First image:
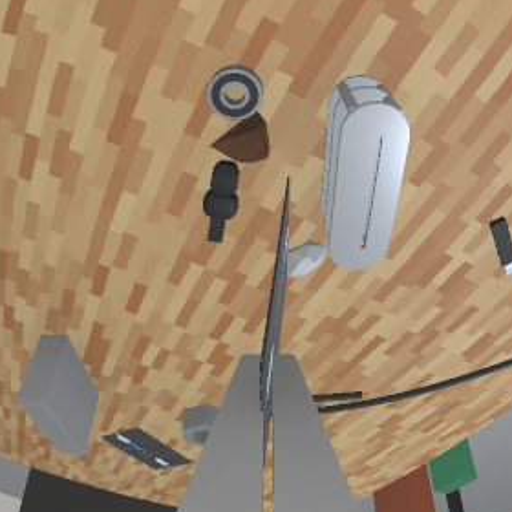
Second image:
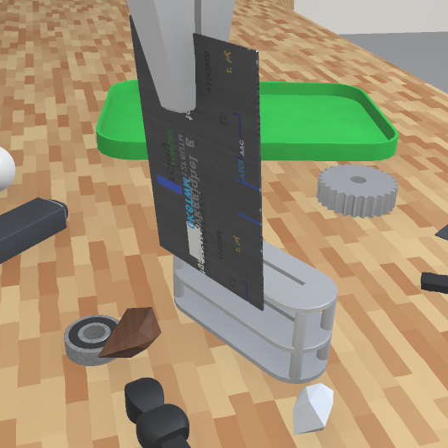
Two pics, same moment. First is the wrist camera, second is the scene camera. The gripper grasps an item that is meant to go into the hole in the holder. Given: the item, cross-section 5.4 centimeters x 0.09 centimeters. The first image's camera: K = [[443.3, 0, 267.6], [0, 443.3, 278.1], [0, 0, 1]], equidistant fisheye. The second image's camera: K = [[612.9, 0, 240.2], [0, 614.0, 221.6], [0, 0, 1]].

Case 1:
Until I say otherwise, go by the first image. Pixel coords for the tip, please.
(287, 234)

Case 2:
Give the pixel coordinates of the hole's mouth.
(371, 196)

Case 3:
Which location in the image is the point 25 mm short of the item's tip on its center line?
(281, 275)

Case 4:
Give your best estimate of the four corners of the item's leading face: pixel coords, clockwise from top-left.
(287, 178), (290, 179), (286, 281), (284, 281)

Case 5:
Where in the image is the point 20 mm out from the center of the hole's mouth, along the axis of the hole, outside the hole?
(381, 224)

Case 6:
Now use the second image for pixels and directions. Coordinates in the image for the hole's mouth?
(252, 255)

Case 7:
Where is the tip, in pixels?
(208, 275)

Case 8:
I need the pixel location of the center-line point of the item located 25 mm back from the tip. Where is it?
(203, 216)

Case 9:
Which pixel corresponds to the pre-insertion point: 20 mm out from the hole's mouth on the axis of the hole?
(255, 212)

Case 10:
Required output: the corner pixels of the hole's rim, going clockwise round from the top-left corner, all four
(206, 230), (210, 228), (305, 283), (301, 285)

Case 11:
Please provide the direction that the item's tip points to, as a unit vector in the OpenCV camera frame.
[0.04, 0.83, 0.55]

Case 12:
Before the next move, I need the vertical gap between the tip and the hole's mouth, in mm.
11 mm

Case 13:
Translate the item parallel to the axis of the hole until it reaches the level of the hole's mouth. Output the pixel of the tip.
(207, 301)

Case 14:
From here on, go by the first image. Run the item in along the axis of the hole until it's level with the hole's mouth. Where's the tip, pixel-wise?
(286, 218)

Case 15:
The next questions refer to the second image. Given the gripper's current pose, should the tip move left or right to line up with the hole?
Right

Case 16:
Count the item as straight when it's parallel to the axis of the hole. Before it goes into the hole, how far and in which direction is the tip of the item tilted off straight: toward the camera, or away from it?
4° away from the camera

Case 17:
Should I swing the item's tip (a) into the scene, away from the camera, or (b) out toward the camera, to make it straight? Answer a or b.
b

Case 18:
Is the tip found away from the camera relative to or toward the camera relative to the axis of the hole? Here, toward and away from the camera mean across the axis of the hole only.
Toward

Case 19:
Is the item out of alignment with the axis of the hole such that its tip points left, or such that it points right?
Right

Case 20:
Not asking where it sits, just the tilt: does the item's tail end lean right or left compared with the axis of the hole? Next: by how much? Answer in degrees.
Left, 4 degrees

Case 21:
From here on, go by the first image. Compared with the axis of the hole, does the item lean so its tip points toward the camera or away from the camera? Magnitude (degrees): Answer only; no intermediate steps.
Away, 2 degrees
